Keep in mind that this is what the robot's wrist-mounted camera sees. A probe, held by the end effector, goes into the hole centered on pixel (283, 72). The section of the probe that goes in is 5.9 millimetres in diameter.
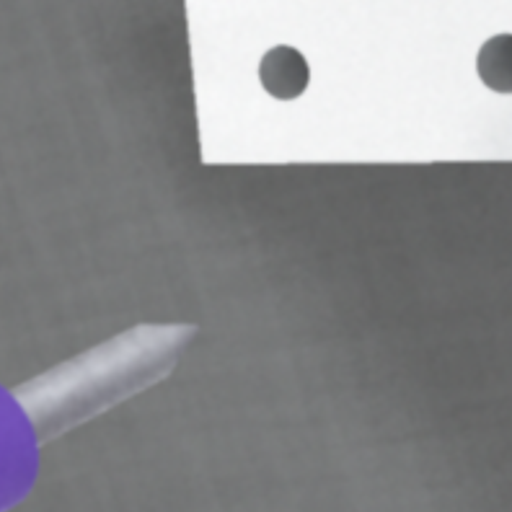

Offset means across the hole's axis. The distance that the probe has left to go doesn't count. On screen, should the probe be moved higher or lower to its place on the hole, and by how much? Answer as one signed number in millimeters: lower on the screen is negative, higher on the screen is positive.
+19.9 mm

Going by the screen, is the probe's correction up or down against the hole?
The correction is up on the screen.

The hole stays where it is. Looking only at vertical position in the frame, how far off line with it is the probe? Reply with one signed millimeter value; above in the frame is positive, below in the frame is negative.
-19.9 mm

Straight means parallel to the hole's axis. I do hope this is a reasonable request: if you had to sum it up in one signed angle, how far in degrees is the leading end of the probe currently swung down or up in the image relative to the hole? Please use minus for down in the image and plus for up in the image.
-2°

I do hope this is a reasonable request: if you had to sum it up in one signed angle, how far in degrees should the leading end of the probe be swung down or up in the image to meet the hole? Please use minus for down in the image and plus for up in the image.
+2°

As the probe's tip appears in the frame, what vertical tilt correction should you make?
Tip tilted up
